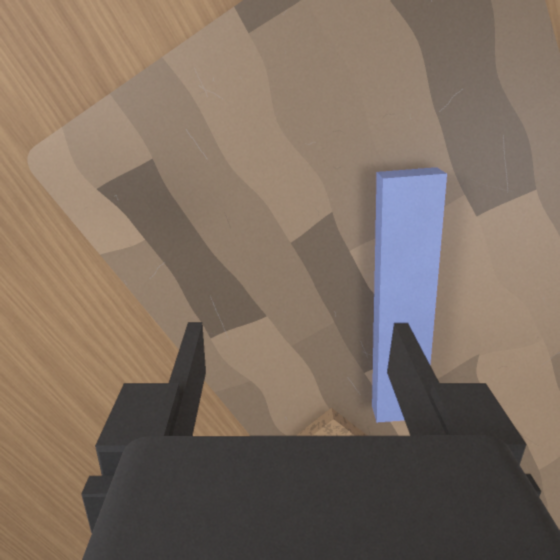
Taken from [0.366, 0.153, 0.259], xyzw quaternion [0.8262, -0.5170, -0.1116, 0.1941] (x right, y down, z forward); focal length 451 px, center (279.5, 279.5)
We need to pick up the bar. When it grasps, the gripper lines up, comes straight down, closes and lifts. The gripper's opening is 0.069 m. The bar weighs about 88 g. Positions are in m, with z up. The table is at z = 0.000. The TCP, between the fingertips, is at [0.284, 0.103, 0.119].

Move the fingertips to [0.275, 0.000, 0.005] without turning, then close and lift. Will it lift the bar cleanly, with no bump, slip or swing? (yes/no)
yes
